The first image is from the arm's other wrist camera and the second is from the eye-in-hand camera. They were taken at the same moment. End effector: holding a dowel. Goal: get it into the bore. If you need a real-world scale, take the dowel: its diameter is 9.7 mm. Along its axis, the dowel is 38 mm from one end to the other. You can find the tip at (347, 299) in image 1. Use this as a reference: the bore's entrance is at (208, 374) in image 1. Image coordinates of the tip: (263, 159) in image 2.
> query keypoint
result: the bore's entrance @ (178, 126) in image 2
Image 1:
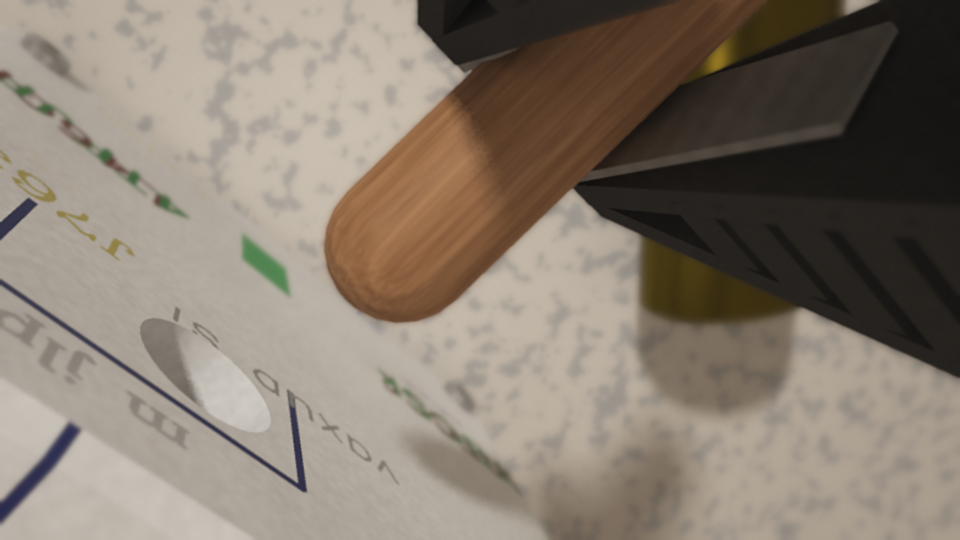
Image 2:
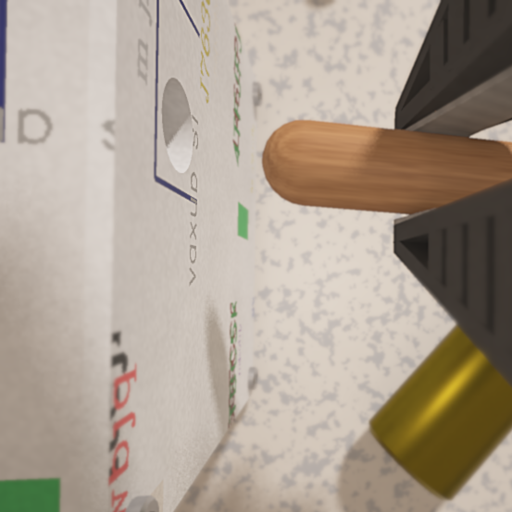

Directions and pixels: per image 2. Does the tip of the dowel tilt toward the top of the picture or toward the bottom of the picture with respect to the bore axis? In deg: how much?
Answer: 3 degrees up
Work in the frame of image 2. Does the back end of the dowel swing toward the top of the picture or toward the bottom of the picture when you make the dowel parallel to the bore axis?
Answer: Up
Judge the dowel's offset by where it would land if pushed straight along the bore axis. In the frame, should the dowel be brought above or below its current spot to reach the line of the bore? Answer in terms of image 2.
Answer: Above
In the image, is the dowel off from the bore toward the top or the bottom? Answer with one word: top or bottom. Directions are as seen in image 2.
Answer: bottom
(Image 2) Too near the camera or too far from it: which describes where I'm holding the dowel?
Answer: Too near the camera.
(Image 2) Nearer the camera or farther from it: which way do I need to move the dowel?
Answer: Farther from it.
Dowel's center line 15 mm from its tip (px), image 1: (517, 134)
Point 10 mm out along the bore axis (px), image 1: (318, 257)
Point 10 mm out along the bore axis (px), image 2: (270, 132)
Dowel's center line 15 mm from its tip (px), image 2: (392, 172)
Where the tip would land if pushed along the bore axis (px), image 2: (178, 155)
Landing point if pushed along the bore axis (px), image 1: (248, 403)
